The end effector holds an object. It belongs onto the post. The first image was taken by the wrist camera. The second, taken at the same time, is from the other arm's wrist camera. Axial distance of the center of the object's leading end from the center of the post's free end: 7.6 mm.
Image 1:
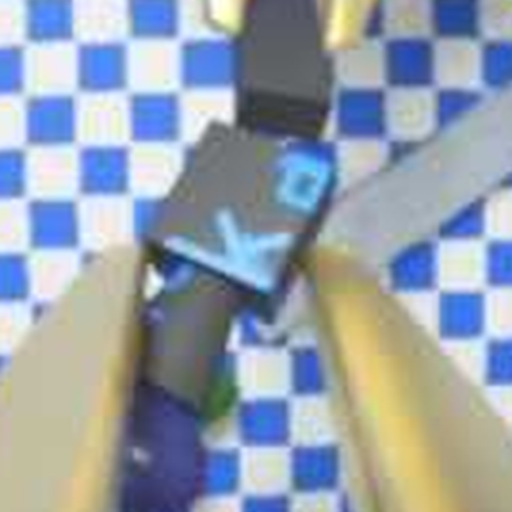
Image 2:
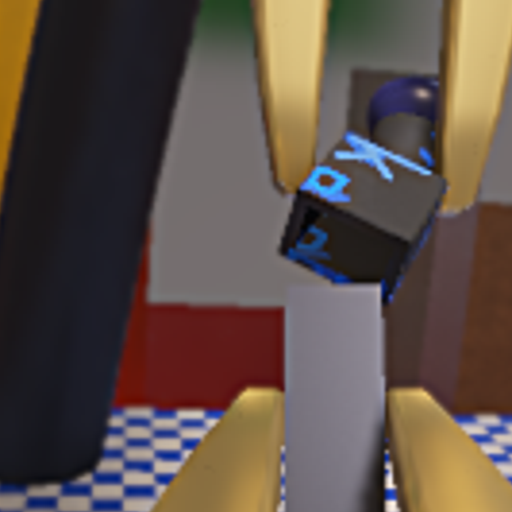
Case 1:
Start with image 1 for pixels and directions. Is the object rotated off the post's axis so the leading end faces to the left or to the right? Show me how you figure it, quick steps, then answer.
Leading end at (273, 164)
30 mm back along its center line: (153, 385)
If it were straight, that would be at (288, 365)
The difference has a component of 144.3 px to the left
At about 9.78 px/mm, that's 144.3 / 9.78 = 14.8 mm
Its rear end leans asin(14.8 / 30) = 30° that way, so its leading end points to the right
Answer: right
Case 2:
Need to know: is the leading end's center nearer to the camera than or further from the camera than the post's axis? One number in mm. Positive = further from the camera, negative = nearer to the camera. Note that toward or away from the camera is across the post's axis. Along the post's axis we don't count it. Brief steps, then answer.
Image 1: leading end at (273, 164), post at (283, 116)
Image 2: leading end at (342, 248), post at (333, 297)
Let g be the gap along the axis, d the offset away from image 1's camera, and s the offset to the right in image 1
s ≈ -1.7 mm
In image 1 it looks 5.5 mm out along the axis: 0.61 g + 0.79 d + 0.01 s = 5.5
In image 2 it looks 6.1 mm out along the axis: 0.89 g - 0.44 d + 0.15 s = 6.1
Solving: g = 7.7 mm, d = 1.1 mm
Answer: +1.1
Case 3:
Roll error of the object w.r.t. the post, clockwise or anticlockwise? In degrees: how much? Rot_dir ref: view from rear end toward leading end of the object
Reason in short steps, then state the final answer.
Across its leading end, its midline runs from (213, 139) to (335, 189)
Matched to the post, that would run from (214, 133) to (333, 194)
So it's rolled about 11° anticlockwise
Answer: anticlockwise, 11 degrees
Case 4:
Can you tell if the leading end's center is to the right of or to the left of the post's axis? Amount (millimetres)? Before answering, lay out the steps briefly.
Leading end at (273, 164), post at (283, 116)
Gap along the axis ≈ 7.6 mm
Pushed straight on, it lands at (270, 124)
Its miss has a component of 13.7 px to the left
Scale that way ≈ 8.09 px/mm
Offset = 13.7 / 8.09 = 1.7 mm
Answer: left, 1.7 mm
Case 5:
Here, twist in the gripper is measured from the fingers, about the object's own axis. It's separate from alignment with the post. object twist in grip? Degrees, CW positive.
-5°
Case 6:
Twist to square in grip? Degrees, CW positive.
+5°
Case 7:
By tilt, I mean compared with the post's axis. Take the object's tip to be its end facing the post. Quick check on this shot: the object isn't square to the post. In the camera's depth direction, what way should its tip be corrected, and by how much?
Away from the camera, 19°
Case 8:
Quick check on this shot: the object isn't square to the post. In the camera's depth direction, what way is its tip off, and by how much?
Toward the camera, 19°
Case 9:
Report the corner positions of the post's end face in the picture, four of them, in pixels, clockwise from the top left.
(245, 87), (334, 103), (320, 143), (233, 129)
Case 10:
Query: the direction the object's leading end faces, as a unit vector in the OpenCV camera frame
[0.46, -0.82, 0.34]
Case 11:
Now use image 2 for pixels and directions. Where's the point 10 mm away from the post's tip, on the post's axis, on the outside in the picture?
(332, 226)
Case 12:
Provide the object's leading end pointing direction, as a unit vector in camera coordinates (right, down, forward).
[-0.38, 0.58, -0.72]
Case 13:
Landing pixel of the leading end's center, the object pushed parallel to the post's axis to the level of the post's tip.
(343, 303)
